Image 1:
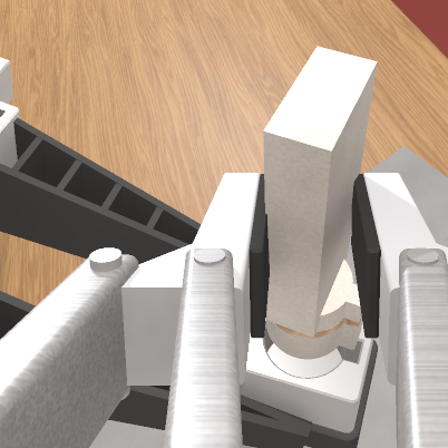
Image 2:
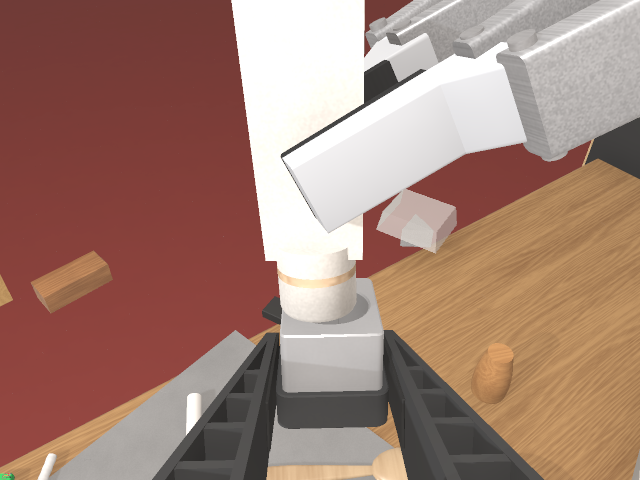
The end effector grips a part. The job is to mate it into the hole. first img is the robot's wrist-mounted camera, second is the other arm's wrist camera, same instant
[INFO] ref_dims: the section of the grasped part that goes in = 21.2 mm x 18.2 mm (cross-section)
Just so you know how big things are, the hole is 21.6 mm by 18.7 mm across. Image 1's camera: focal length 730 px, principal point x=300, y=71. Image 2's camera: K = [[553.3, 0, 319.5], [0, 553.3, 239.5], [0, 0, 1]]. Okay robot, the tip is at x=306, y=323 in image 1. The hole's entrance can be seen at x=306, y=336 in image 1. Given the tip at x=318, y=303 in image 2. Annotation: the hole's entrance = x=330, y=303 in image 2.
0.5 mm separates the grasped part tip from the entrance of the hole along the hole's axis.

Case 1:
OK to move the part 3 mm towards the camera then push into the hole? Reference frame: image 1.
Not yet. Swing the part's rear end 2 degrees towards the camera, pivoting on its tip. Turn it 5 degrees counterclockwise, as seen from its rear end. Then make that move, and guide it straight in.
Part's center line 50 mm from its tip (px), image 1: x=318, y=167
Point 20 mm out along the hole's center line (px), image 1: x=310, y=284
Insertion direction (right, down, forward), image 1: [-0.04, 0.76, 0.65]
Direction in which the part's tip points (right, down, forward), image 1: [-0.04, 0.79, 0.62]
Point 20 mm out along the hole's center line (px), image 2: x=329, y=226
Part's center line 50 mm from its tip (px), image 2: x=306, y=89
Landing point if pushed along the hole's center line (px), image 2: x=318, y=305
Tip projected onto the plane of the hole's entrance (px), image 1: x=306, y=324
